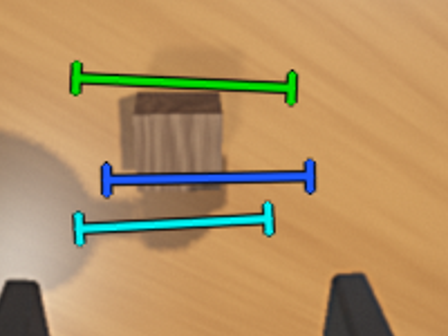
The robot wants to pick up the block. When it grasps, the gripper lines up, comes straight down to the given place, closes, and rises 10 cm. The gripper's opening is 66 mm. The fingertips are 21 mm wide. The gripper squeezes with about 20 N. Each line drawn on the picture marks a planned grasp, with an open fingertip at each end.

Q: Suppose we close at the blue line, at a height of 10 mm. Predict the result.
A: It's held firmly, and lifts cleanly.
